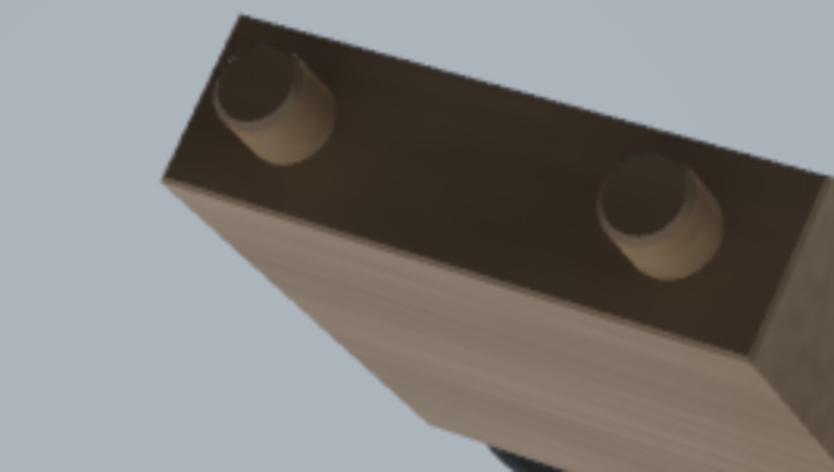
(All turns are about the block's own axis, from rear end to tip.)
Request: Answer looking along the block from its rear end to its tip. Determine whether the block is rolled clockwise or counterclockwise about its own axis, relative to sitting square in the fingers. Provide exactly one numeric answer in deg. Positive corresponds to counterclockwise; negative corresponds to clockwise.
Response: -17
